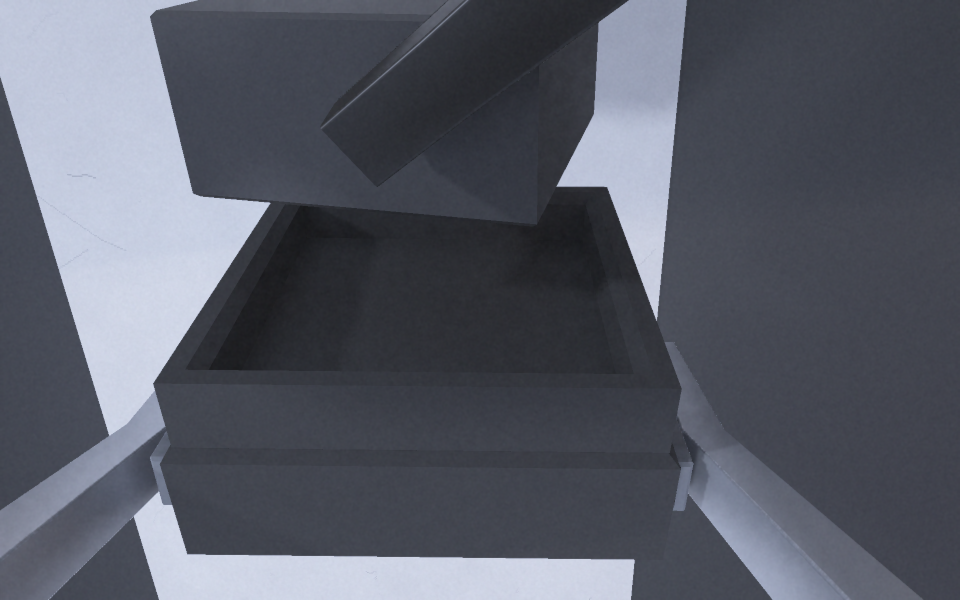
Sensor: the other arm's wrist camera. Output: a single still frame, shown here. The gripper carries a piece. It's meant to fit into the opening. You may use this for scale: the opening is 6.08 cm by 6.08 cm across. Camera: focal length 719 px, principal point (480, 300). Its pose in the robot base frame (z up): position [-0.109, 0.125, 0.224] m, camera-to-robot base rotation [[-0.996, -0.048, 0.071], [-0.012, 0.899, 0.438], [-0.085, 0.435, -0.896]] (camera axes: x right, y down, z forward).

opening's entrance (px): (434, 261)
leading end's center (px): (418, 152)
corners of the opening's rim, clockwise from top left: (300, 193), (586, 195), (636, 365), (204, 361)
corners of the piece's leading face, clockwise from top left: (200, 196), (345, 106), (589, 118), (532, 226)
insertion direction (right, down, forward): [0.00, 0.86, 0.52]
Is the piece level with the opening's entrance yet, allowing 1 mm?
no
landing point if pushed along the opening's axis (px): (422, 242)
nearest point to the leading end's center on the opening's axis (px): (431, 169)
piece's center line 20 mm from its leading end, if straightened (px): (413, 32)
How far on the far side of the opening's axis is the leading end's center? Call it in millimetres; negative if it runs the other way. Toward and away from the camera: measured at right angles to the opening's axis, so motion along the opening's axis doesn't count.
8
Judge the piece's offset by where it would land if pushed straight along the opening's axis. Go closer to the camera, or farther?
Closer.
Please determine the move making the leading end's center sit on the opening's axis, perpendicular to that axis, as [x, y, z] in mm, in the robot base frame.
[-3.3, 0.7, 7.5]
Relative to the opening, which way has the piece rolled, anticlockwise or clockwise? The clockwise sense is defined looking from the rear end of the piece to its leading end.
clockwise
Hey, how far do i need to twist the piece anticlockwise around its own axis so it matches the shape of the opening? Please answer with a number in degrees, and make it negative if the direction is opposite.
15
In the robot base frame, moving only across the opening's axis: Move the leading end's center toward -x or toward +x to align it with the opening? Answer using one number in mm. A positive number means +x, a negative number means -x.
-3
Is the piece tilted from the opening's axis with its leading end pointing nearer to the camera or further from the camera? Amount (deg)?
nearer, 1°
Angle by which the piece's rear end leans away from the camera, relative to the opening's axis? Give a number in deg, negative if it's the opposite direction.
1
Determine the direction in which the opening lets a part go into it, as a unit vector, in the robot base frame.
[0.00, 1.00, -0.09]
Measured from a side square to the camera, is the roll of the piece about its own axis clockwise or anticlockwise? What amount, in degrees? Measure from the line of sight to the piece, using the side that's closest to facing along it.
clockwise, 22°
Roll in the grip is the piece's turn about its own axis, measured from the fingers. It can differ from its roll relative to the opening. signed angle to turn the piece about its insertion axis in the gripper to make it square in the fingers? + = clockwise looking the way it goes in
-15°
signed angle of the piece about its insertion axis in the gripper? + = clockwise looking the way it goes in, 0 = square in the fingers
+15°
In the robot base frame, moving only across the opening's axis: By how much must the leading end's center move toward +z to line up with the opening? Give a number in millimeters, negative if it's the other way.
8
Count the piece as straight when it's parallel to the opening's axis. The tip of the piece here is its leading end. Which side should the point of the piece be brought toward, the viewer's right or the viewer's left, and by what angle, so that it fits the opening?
The viewer's left, 2°
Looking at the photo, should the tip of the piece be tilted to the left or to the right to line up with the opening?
To the left.
